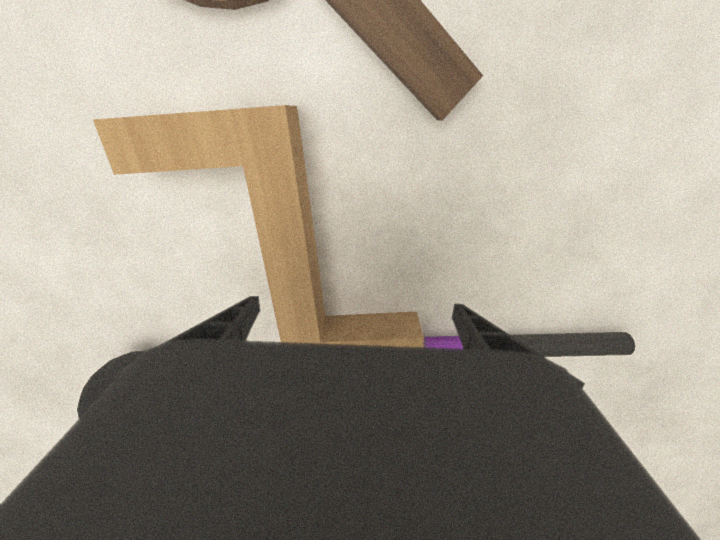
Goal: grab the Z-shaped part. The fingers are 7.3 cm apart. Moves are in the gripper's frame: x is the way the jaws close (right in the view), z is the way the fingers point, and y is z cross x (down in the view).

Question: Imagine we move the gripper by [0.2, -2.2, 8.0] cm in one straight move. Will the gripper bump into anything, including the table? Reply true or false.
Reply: true

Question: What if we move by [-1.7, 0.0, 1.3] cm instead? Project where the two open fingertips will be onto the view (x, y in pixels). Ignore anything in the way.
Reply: [228, 285] and [405, 292]

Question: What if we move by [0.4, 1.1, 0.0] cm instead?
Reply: [272, 327] and [458, 334]

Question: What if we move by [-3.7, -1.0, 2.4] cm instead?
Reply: [186, 251] and [356, 258]
